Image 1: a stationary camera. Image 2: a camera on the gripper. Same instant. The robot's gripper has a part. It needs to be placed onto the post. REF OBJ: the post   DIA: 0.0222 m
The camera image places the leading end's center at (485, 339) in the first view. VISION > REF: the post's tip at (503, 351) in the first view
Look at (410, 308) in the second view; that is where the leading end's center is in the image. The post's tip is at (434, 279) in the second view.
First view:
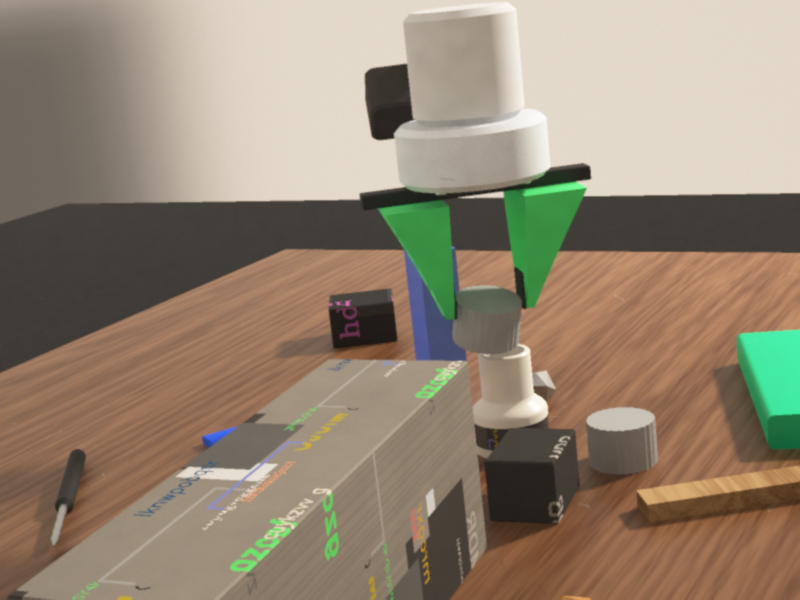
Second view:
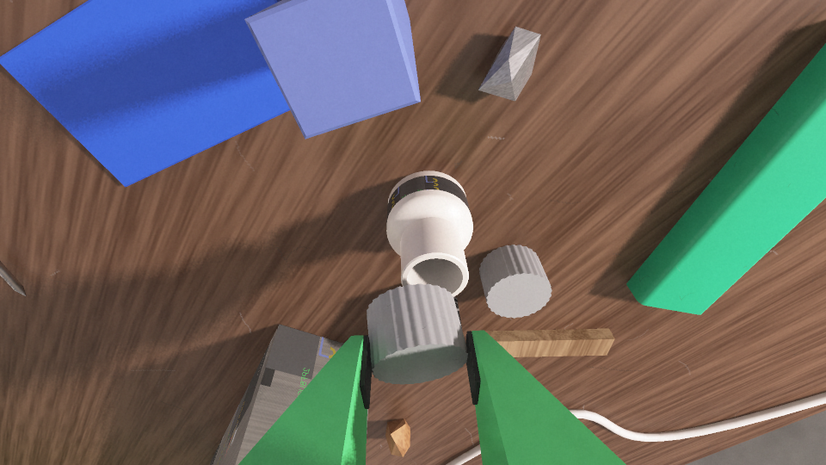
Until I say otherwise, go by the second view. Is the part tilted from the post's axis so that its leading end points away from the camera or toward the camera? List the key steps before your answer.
If it were straight, the part would be seen about 49° from end-on
It's seen about 61° from end-on
Its back end leans 61 - 49 = 12° away from the camera, so its leading end points toward the camera
Final answer: toward
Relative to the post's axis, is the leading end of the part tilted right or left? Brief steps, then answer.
Leading end at (410, 308)
10 mm back along its center line: (415, 337)
If it were straight, that would be at (411, 334)
The difference has a component of 3.9 px right
At about 3.35 px/mm, that's 3.9 / 3.35 = 1.2 mm
Its back end leans asin(1.2 / 10) = 7° that way, so its leading end points left
Final answer: left
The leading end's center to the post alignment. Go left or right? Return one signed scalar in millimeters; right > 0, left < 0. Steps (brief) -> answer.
Leading end at (410, 308), post at (434, 279)
Gap along the axis ≈ 7.8 mm
Pushed straight on, it lands at (410, 290)
Its miss has a component of 25.5 px left
Scale that way ≈ 3.03 px/mm
Offset = 25.5 / 3.03 = 8.4 mm
Final answer: 8.4
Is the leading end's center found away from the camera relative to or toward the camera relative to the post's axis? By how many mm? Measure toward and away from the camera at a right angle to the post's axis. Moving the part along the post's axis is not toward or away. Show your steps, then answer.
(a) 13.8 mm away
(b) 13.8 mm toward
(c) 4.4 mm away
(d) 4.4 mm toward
The second view: leading end at (410, 308), post at (434, 279)
The first view: leading end at (485, 339), post at (503, 351)
Let g be the gap along the axis, d the offset away from the second view's camera, and s the offset to the right in the second view
s ≈ -8.4 mm
In the second view it looks 8.4 mm out along the axis: 0.7 g + 0.71 d + 0.03 s = 8.4
In the first view it looks 5.7 mm out along the axis: 0.96 g - 0.28 d + 0.07 s = 5.7
Solving: g = 7.8 mm, d = 4.4 mm
Final answer: c
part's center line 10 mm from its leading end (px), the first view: (487, 318)
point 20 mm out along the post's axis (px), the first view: (499, 306)
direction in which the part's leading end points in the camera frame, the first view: [-0.05, 0.90, 0.43]
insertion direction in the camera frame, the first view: [0.11, 0.96, 0.24]
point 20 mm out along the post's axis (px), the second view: (440, 329)
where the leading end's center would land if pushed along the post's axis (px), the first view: (487, 356)
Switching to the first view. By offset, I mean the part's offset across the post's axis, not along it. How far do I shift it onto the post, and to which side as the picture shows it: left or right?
7.2 mm to the right
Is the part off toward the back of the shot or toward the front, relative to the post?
Toward the front
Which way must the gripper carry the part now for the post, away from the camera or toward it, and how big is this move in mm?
Away from the camera, 6.2 mm.
